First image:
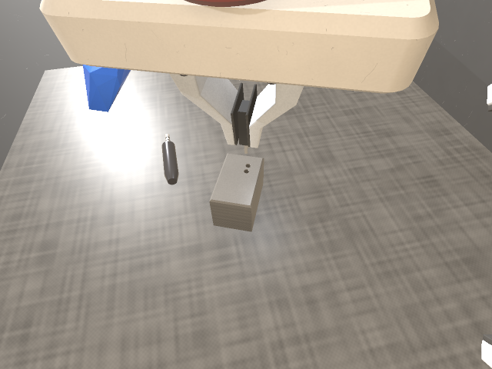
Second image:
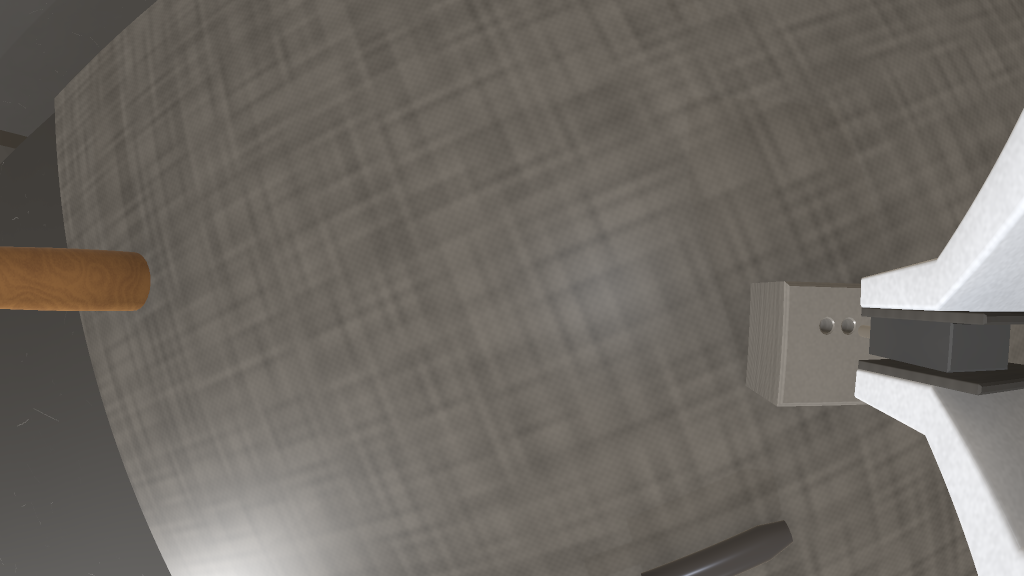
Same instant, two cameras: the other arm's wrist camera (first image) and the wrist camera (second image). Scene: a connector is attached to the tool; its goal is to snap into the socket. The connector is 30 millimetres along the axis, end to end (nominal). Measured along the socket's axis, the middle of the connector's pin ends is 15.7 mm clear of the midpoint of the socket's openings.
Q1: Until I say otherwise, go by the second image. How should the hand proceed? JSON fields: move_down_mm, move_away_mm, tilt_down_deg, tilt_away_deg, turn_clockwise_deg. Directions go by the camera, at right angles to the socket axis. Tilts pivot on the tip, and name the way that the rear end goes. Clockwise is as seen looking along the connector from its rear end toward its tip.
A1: {"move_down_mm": 0.0, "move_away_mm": -0.1, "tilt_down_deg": 0, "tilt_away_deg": 0, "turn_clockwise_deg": 0}
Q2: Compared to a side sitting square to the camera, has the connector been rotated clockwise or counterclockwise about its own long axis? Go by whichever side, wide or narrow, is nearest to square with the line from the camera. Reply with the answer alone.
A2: counterclockwise
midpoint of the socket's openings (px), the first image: [247, 168]
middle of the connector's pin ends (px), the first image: [246, 149]
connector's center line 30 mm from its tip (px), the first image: [245, 106]
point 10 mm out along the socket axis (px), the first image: [247, 156]
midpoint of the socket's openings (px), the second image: [837, 325]
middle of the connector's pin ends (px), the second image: [874, 331]
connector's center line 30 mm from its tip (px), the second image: [981, 346]
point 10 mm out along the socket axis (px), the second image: [860, 329]
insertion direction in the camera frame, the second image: [0.17, 0.02, 0.99]
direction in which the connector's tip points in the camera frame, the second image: [0.17, 0.02, 0.99]
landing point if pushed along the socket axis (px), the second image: [838, 325]
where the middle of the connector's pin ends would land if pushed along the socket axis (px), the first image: [247, 168]
